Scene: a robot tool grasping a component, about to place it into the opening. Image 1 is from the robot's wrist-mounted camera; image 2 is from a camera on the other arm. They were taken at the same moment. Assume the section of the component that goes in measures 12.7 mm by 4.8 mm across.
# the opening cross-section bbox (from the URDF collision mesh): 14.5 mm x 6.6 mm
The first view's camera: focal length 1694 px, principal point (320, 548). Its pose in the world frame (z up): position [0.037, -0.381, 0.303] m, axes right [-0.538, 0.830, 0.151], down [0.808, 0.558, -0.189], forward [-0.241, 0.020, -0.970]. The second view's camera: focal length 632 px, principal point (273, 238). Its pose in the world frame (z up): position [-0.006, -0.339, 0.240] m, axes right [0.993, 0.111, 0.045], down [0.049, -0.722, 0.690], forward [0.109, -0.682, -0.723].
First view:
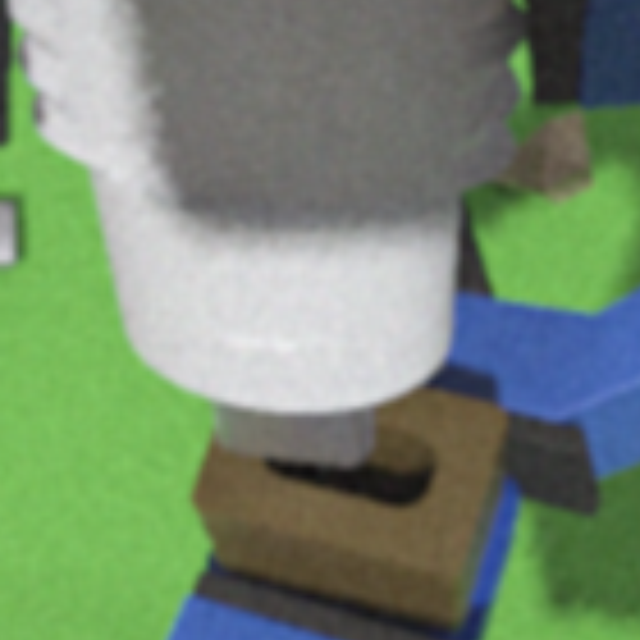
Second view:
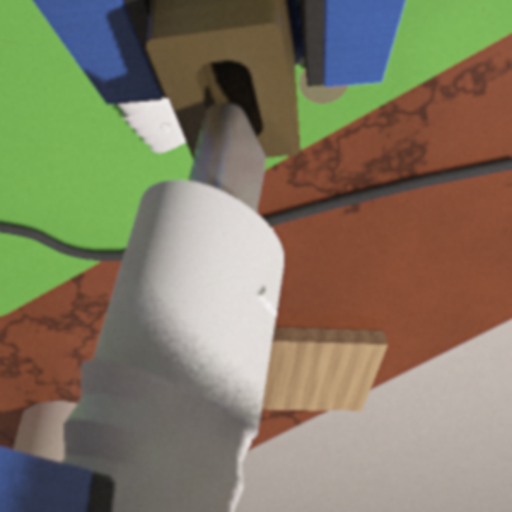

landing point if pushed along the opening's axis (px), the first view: (296, 441)
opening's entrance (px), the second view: (231, 104)
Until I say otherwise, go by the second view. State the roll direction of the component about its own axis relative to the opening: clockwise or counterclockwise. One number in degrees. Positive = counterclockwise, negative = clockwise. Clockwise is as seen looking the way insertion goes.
+9
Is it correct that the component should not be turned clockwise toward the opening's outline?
No
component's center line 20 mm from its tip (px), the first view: (283, 284)
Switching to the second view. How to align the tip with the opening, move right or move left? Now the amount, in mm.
0.8 mm left
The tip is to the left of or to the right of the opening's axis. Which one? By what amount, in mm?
0.8 mm right
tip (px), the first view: (295, 435)
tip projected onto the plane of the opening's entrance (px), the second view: (237, 127)
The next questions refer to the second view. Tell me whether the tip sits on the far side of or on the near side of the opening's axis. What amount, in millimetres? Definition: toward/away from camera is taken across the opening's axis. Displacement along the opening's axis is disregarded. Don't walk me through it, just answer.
4.4 mm to the far side
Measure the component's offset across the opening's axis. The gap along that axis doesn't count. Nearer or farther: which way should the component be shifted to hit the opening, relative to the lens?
Nearer
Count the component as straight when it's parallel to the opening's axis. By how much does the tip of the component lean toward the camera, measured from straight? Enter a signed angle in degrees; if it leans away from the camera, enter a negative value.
2°
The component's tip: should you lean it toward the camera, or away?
away
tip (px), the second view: (237, 135)
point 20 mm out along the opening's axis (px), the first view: (329, 351)
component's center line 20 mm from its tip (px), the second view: (207, 272)
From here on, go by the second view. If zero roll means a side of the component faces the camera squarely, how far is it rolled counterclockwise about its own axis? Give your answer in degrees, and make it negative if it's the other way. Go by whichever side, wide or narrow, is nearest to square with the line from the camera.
+28
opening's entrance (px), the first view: (348, 456)
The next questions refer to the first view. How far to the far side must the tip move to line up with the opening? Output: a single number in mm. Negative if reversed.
-2.3
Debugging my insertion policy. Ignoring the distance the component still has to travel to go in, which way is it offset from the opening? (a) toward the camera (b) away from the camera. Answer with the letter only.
b
